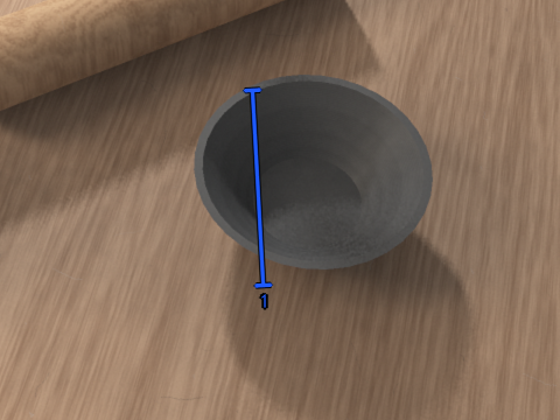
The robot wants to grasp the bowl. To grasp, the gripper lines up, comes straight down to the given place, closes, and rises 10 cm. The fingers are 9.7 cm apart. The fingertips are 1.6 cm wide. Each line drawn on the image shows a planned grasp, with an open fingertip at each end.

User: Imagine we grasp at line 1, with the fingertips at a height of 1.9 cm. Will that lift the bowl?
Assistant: Yes.
